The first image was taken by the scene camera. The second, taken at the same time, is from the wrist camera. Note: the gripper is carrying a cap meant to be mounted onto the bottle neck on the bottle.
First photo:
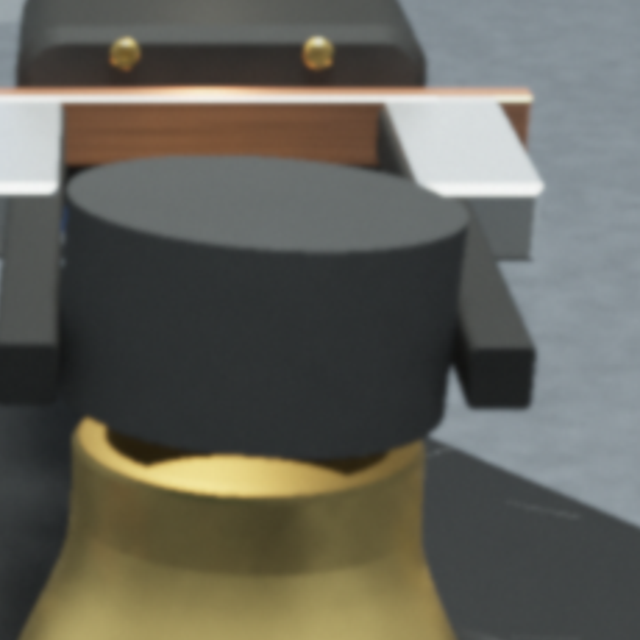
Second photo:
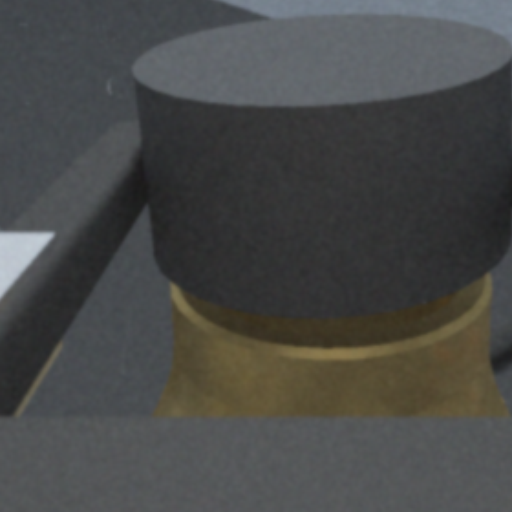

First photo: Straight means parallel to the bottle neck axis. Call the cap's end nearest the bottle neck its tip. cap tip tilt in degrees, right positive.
-3
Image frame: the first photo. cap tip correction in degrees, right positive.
3
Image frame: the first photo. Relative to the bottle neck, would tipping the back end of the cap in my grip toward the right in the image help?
No
